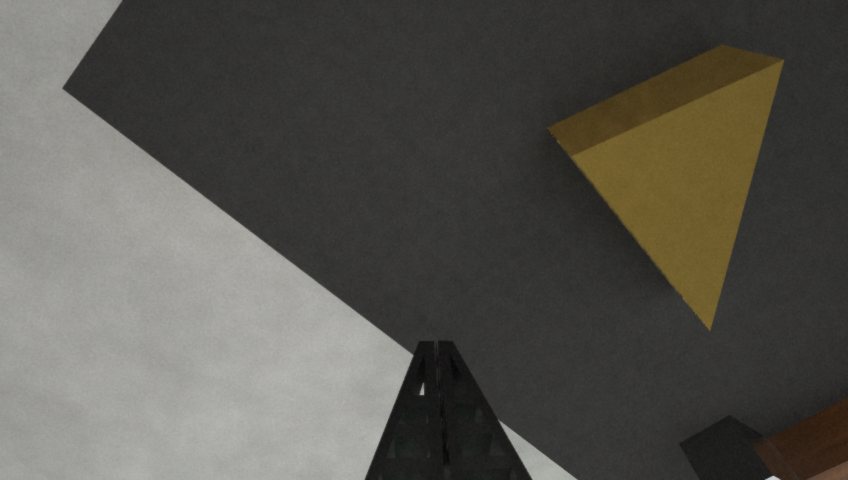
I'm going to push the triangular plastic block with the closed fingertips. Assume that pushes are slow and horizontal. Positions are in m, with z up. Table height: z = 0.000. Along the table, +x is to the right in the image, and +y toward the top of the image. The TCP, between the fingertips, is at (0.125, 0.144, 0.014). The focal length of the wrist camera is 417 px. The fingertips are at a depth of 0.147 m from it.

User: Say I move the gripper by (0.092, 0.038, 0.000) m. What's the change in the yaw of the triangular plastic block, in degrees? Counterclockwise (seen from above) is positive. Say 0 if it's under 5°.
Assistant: 32

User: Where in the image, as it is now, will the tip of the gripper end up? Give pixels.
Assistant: (732, 263)

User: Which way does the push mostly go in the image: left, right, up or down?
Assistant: right

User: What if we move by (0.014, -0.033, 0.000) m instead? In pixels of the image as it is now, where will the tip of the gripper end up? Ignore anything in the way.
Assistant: (470, 410)

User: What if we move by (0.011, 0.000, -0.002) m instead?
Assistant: (465, 350)

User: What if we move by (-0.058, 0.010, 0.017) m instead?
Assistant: (246, 380)
